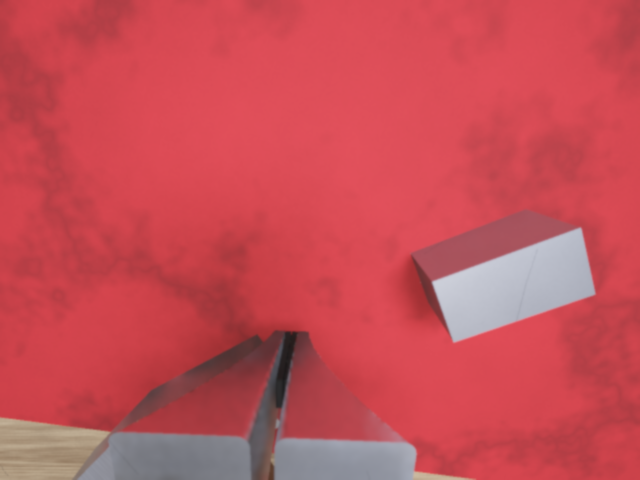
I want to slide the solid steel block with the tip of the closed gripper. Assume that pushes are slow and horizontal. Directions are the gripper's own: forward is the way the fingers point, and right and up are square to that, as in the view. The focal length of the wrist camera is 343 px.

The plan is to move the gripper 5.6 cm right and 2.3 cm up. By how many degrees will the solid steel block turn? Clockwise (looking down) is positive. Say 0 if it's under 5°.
0

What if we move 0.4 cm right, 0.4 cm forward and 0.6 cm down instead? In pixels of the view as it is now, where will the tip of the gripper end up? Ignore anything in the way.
(302, 350)
